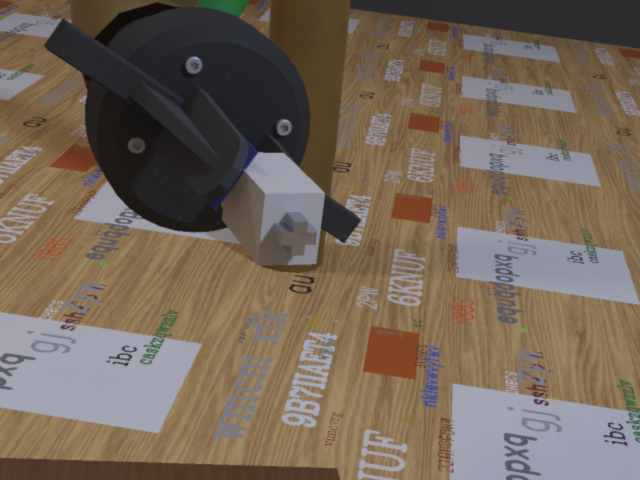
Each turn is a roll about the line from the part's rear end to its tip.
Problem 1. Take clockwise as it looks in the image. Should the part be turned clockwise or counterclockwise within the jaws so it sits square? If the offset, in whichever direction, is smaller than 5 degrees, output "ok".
clockwise
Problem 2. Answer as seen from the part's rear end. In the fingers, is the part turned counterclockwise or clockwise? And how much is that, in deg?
32 degrees clockwise
